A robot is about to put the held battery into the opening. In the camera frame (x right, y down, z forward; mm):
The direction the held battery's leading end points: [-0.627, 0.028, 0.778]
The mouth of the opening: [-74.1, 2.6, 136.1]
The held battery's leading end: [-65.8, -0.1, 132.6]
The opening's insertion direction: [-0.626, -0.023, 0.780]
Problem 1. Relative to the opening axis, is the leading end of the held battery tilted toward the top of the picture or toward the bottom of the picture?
down

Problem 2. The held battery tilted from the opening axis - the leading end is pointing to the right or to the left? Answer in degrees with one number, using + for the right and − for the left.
-0.2

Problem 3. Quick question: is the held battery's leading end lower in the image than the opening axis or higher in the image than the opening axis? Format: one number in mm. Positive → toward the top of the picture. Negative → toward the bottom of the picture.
2.8

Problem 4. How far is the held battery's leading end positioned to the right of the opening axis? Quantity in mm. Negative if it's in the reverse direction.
4.4
